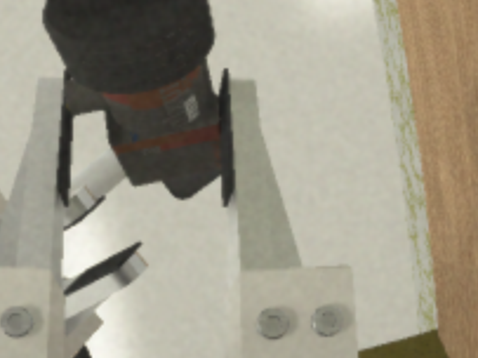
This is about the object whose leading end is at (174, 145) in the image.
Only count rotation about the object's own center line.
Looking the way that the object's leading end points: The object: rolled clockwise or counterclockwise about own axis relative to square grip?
Counterclockwise
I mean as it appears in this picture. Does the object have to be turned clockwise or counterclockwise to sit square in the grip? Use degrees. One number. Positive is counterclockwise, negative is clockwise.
-9
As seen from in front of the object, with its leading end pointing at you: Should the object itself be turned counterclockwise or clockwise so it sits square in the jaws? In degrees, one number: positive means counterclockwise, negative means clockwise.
9
